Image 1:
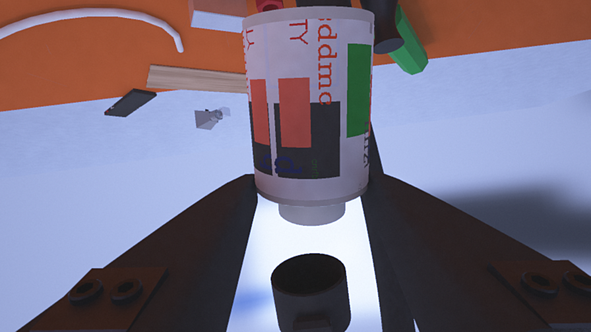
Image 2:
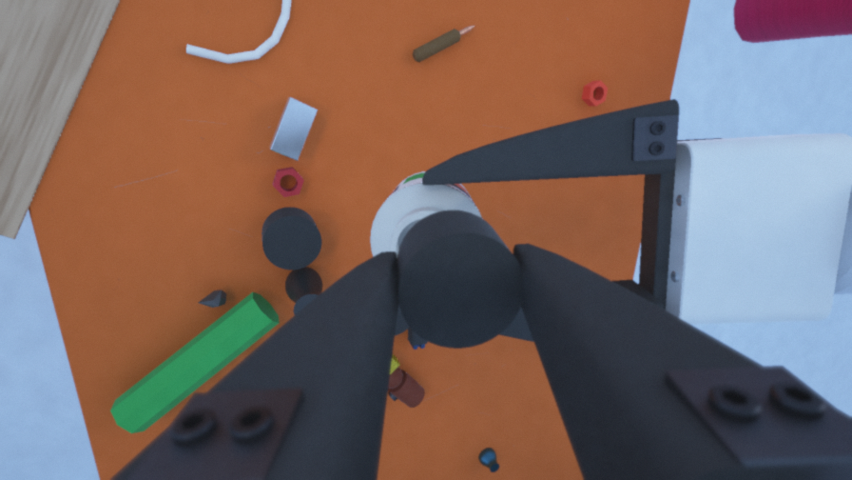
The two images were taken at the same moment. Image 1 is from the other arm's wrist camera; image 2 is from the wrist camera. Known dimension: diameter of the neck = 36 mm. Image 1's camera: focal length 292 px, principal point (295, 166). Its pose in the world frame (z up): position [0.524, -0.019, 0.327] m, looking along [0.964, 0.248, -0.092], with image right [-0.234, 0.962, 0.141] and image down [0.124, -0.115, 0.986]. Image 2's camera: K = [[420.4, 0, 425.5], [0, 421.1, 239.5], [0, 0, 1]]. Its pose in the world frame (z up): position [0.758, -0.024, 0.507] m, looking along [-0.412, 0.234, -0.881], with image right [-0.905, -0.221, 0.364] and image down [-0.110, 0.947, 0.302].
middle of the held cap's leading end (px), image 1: (307, 271)
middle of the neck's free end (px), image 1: (311, 210)
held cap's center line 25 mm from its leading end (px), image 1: (313, 311)
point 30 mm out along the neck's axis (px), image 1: (312, 258)
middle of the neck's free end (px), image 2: (427, 249)
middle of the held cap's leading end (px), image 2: (450, 261)
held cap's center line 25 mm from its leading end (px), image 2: (460, 289)
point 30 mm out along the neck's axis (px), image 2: (426, 269)
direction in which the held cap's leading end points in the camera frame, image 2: [-0.08, -0.33, 0.94]
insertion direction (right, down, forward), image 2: [0.02, -0.23, 0.97]
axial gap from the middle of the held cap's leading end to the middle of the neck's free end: 32 mm
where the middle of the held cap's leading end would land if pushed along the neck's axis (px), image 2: (448, 241)
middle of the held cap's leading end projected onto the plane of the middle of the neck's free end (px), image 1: (306, 219)
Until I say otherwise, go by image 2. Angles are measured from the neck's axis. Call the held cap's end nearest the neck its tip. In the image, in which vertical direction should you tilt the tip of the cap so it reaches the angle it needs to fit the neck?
Down
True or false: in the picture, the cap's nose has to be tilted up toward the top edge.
False
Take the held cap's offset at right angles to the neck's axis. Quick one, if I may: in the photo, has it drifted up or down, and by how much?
Up, 4 mm
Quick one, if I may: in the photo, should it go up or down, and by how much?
Down, 4 mm
